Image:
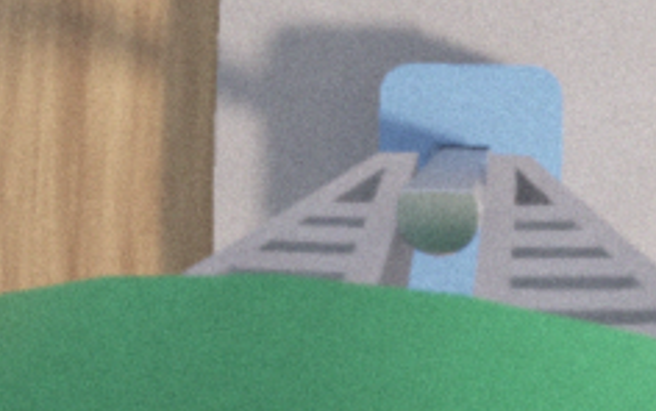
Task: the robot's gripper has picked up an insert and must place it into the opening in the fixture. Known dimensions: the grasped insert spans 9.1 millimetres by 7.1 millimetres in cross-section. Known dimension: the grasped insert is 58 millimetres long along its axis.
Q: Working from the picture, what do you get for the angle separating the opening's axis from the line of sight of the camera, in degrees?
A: 3
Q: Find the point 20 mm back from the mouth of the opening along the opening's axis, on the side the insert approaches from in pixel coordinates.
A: (453, 166)
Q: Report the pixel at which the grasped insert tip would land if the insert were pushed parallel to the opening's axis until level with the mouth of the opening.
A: (466, 165)
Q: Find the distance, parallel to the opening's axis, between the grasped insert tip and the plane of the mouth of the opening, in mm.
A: Unclear from nearly end-on: about 0 to 7 mm. A look from the side would help.
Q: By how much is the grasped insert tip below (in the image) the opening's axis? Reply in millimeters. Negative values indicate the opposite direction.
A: 0
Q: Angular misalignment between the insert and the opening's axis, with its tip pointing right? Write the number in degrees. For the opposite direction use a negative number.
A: 0
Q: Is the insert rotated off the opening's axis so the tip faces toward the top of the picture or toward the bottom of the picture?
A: Up
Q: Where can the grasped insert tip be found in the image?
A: (465, 165)
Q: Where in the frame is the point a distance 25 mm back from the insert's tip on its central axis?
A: (456, 181)
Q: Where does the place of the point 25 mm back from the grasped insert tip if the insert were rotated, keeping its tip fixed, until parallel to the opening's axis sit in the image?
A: (457, 166)
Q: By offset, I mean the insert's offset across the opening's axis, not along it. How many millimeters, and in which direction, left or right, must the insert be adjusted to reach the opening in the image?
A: 1 mm, left
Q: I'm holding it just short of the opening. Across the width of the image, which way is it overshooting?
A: To the right.
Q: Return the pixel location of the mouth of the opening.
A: (460, 165)
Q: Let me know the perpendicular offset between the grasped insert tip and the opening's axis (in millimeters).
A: 1
